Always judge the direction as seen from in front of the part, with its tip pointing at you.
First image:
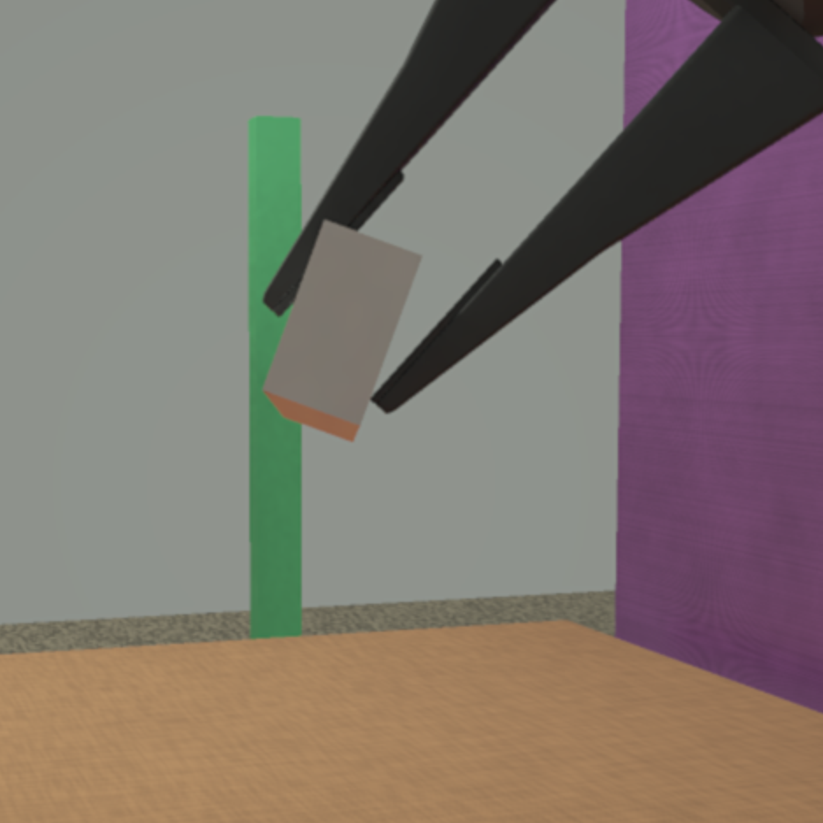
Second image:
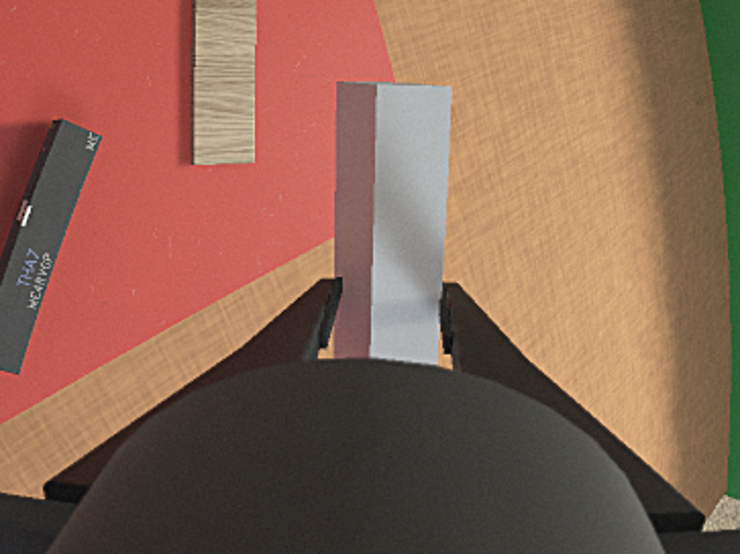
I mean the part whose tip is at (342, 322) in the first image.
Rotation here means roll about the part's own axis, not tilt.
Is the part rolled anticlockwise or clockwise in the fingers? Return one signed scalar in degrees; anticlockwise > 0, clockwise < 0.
22

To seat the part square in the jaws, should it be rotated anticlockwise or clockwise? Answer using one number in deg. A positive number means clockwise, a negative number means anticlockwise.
22
